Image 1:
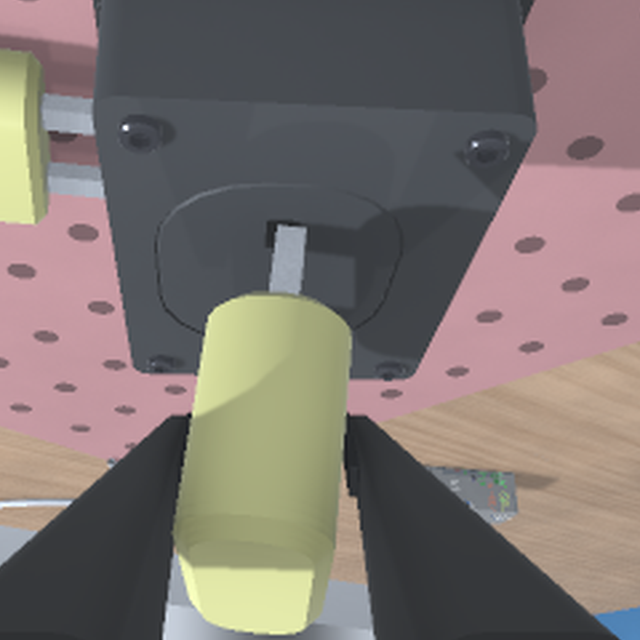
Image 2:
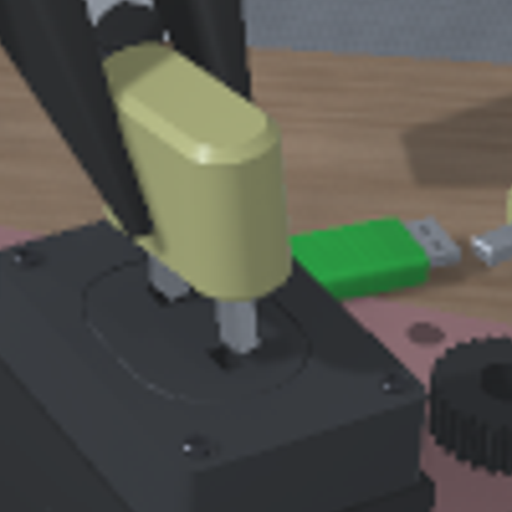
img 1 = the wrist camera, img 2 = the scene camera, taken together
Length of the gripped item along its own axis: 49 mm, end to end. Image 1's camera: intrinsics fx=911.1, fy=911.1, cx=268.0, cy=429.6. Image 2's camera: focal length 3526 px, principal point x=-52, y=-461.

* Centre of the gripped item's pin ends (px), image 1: x=289, y=284
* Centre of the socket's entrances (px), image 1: x=276, y=275
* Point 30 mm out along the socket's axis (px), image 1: x=277, y=460
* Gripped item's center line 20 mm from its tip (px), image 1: x=275, y=399
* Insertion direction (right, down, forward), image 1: [0.00, -0.93, 0.37]
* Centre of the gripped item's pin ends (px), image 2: x=204, y=317
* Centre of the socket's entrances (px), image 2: x=194, y=326
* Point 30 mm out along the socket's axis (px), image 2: x=203, y=190
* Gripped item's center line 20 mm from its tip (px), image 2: x=195, y=227
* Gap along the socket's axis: 1.4 mm
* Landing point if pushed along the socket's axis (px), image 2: x=204, y=323
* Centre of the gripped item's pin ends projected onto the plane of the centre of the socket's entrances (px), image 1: x=289, y=276

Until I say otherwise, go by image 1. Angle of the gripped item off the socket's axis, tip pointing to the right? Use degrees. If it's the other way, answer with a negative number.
6

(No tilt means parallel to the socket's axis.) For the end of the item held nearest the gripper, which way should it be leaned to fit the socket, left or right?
right

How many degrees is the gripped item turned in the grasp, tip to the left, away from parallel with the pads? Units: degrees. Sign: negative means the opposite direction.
-6

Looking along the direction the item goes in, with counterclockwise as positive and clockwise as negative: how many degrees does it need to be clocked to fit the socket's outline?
-4°

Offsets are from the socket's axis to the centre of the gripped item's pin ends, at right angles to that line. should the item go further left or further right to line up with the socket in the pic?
further left

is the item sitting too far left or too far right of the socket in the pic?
too far right

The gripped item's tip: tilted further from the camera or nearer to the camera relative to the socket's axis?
Further

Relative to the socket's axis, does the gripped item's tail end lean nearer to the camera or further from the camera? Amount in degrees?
5° nearer
